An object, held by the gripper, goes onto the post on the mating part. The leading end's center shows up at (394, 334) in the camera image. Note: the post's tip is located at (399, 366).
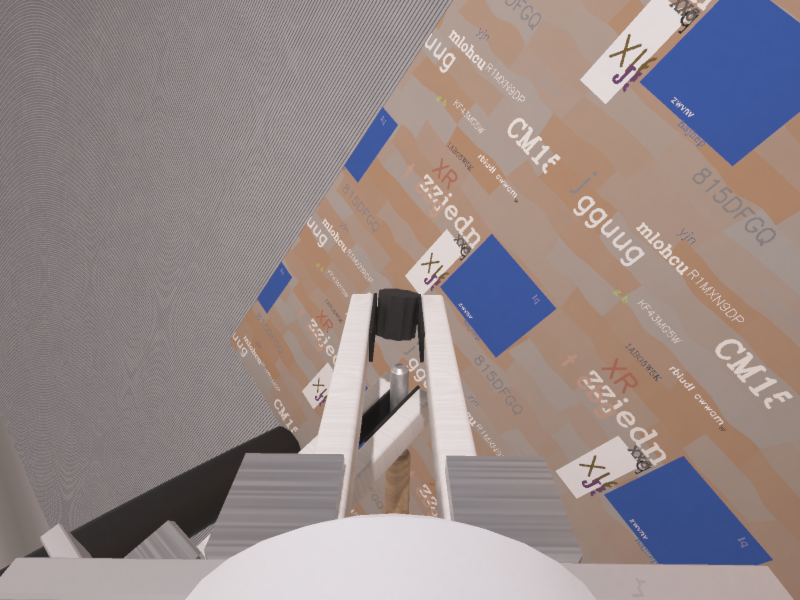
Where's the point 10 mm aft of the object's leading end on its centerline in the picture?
(398, 306)

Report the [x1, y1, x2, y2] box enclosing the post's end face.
[394, 363, 404, 368]

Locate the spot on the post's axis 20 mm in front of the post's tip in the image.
(400, 315)

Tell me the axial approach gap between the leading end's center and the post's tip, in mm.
12.2 mm

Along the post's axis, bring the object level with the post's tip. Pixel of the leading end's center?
(394, 364)

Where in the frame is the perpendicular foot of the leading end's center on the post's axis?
(400, 335)

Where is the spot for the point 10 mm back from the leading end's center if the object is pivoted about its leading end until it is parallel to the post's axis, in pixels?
(395, 308)

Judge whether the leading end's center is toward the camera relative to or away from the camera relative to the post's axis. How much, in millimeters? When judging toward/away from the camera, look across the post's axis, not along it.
Away, 0.8 mm

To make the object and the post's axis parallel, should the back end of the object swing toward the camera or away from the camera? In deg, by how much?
Toward, 10°

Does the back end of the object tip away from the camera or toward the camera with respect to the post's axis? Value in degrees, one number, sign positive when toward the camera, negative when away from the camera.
-10

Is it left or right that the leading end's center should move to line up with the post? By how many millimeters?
Right, 1.9 mm

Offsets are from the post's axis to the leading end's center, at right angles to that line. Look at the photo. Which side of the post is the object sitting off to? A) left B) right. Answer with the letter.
A

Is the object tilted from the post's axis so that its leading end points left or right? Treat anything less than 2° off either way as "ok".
Left

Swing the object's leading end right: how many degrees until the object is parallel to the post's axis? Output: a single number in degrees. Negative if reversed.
6
